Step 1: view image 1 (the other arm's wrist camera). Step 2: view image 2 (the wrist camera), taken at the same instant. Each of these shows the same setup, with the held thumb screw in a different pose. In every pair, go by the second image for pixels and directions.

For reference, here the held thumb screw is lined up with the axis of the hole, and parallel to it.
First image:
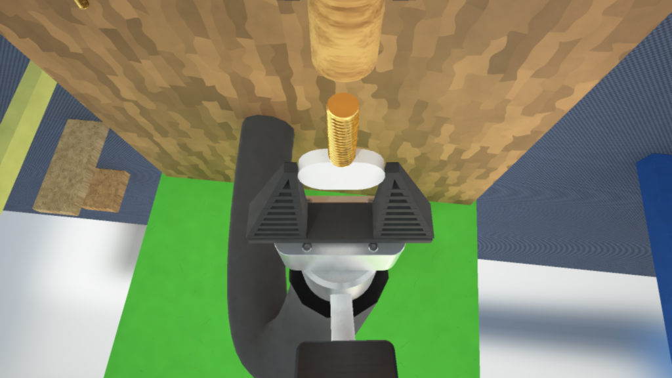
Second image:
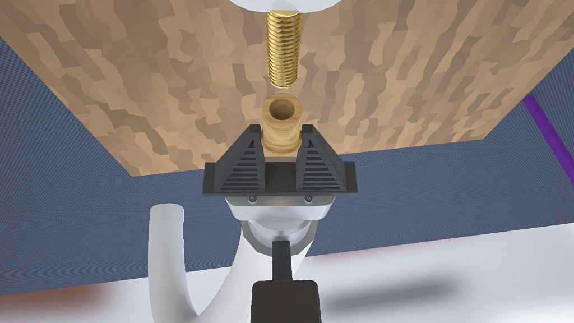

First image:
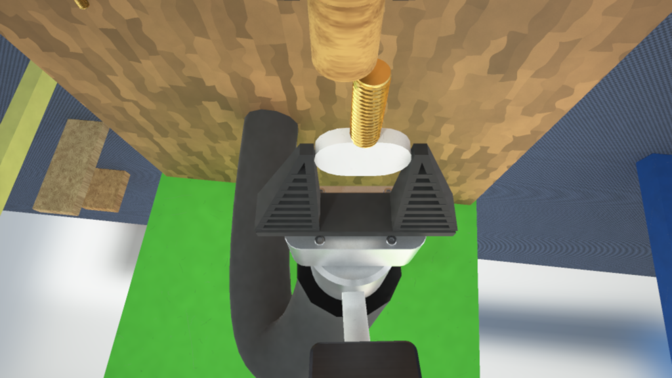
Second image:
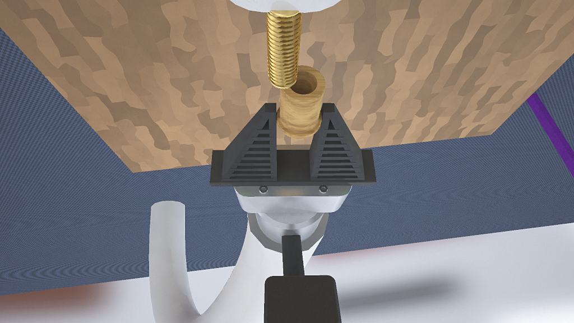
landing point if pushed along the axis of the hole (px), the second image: (282, 84)
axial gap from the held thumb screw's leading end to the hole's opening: 4 mm

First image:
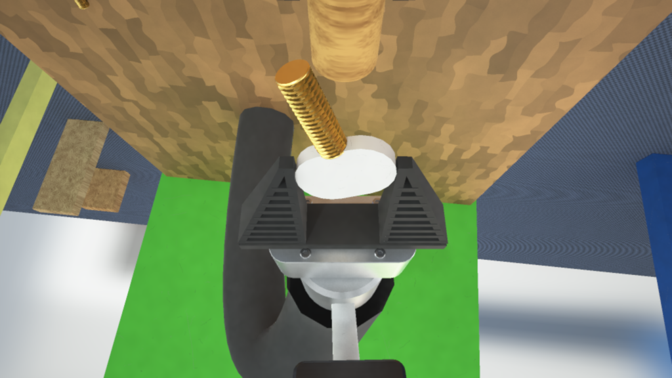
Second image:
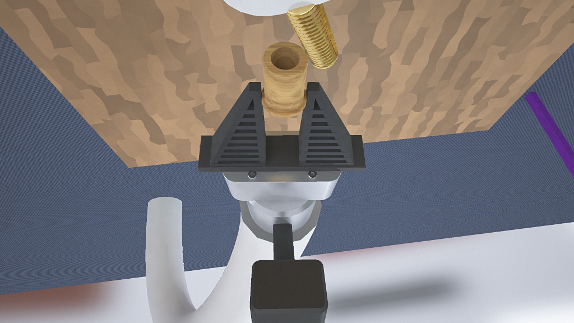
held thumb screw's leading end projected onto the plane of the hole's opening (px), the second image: (323, 62)
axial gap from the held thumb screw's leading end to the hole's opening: 3 mm

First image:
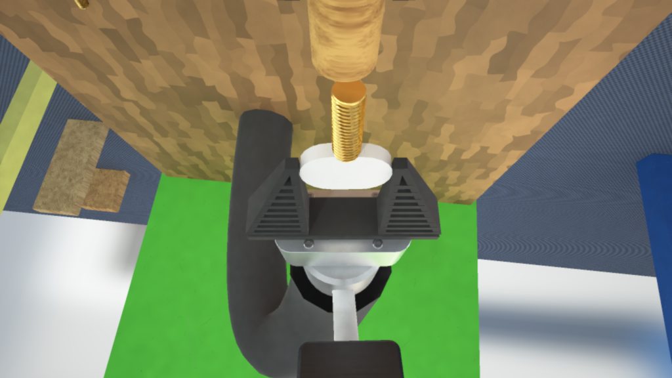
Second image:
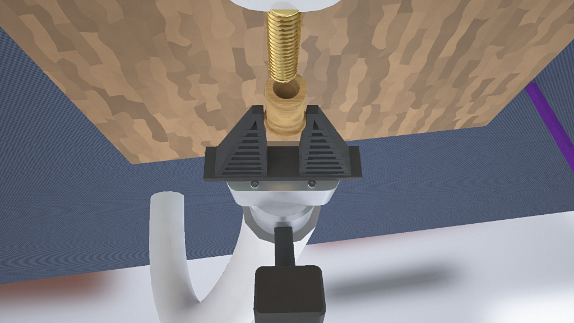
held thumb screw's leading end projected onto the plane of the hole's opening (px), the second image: (282, 89)
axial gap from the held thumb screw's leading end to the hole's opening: 11 mm

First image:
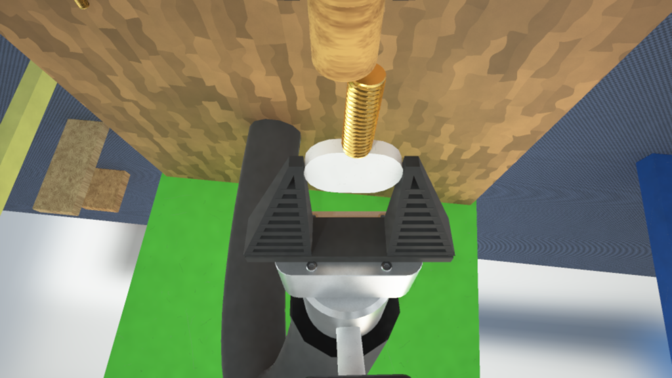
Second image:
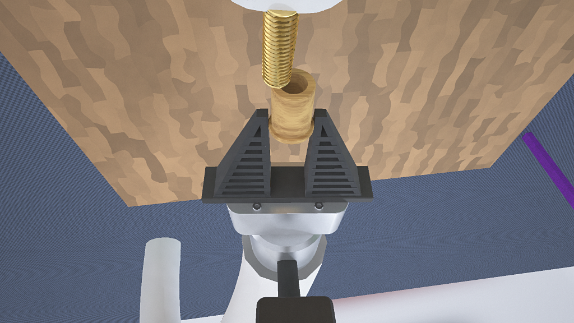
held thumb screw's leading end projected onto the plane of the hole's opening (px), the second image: (276, 85)
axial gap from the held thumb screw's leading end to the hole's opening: 4 mm

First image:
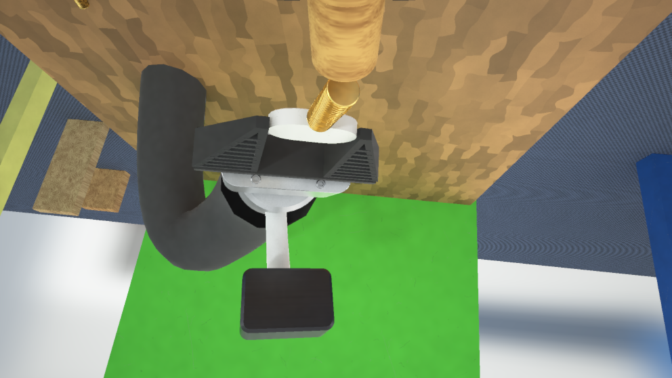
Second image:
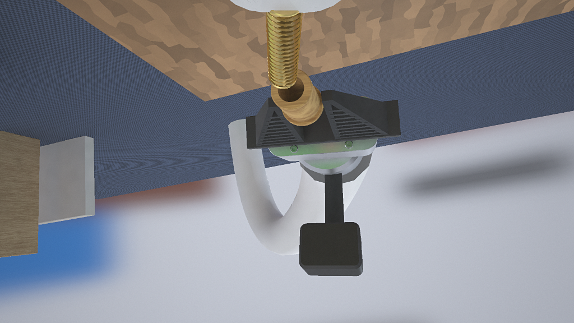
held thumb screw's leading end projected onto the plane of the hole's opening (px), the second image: (290, 88)
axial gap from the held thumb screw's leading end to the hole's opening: 12 mm
